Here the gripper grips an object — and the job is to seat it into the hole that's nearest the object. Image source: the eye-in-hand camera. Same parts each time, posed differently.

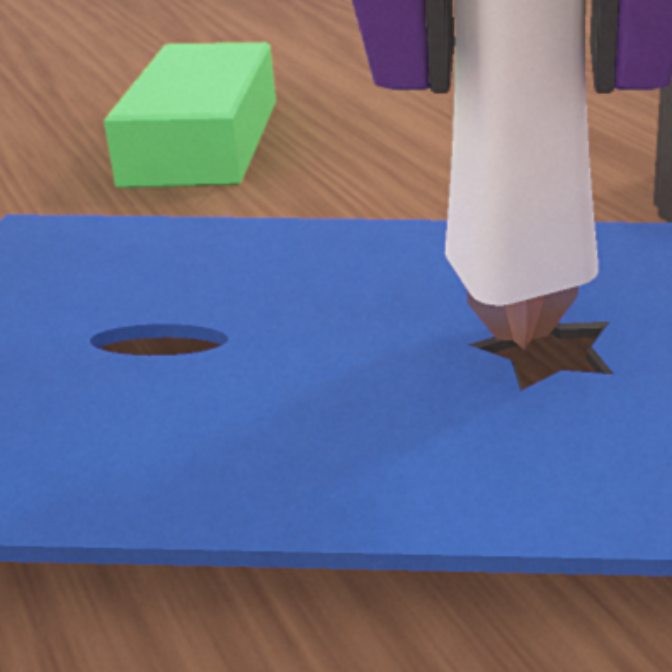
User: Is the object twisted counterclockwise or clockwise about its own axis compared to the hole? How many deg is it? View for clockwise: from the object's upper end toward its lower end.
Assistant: counterclockwise, 25.2°

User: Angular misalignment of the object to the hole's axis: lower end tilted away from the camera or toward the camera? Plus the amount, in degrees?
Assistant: away, 5.9°

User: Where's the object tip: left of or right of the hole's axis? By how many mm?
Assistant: left, 2.5 mm

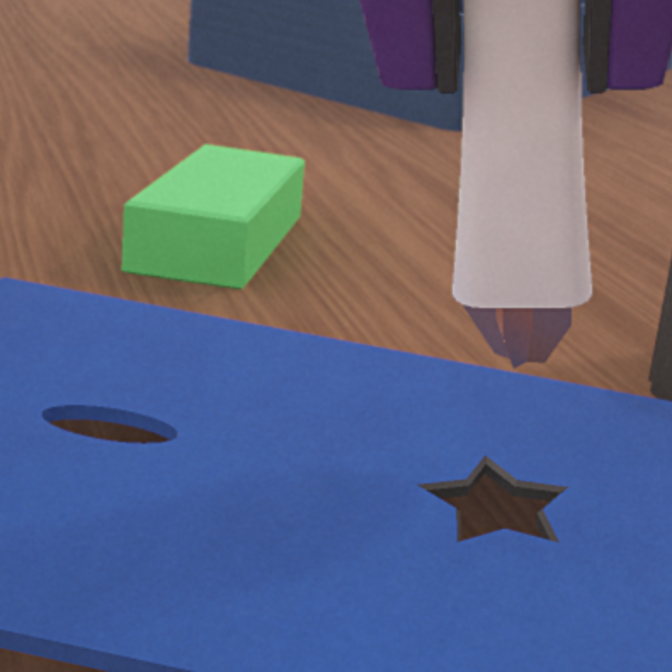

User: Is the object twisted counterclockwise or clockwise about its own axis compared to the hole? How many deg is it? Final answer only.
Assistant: counterclockwise, 8.1°

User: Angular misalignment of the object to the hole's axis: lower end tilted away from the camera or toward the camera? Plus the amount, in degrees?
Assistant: away, 8.8°

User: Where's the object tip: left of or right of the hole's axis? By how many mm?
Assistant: right, 0.2 mm

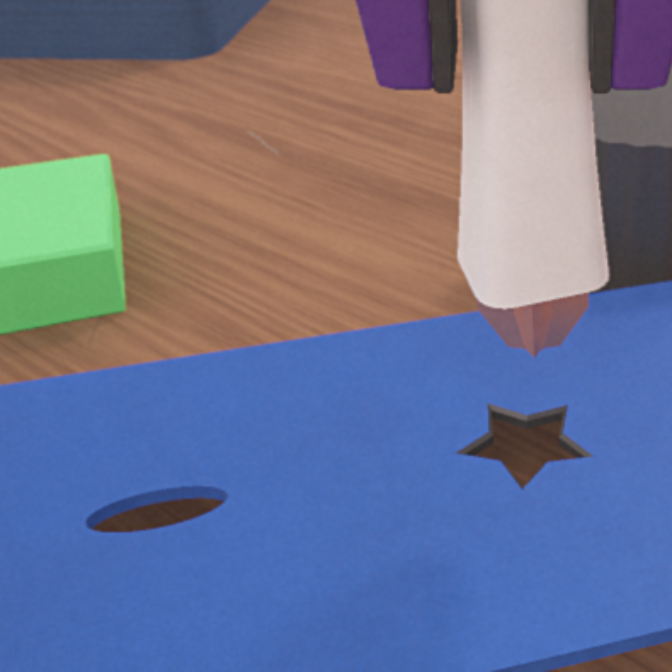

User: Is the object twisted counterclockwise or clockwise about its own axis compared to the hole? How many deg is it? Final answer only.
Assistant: counterclockwise, 2.1°

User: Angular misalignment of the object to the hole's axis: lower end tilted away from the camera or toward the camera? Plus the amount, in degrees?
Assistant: away, 2.7°

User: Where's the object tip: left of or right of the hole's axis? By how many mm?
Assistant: right, 1.0 mm
